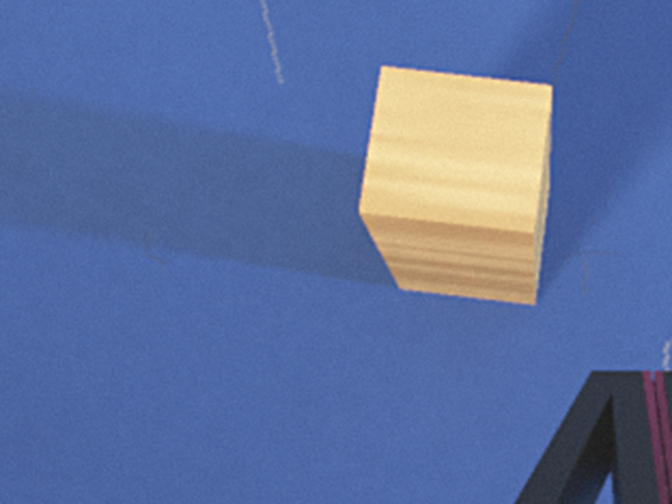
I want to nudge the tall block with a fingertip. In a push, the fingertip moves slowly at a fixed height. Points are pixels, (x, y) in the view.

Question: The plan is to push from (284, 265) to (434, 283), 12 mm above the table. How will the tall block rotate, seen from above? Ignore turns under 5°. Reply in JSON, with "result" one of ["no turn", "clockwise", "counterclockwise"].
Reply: {"result": "counterclockwise"}
